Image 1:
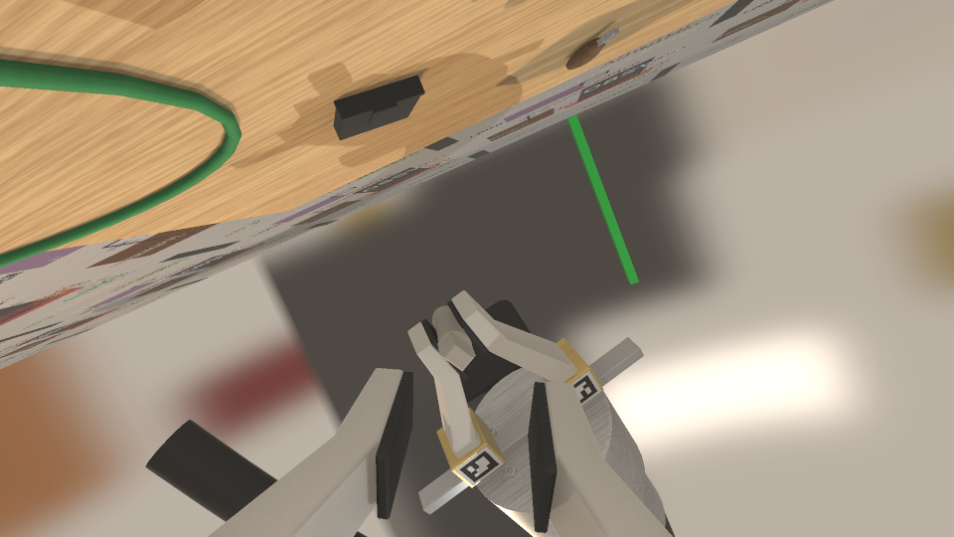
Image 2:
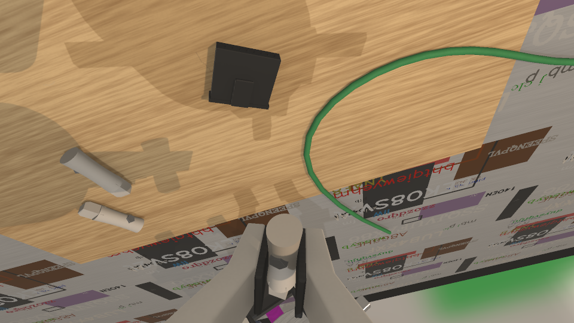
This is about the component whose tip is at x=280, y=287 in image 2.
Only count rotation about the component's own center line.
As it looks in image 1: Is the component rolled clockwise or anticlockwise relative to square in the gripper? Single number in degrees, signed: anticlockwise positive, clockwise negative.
15
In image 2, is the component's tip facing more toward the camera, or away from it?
away
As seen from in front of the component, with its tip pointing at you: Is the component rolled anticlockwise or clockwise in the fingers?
anticlockwise
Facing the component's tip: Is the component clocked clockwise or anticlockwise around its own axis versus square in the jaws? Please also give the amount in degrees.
15° anticlockwise
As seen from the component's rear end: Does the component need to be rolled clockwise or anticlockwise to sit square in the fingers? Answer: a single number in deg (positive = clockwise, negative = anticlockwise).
-15
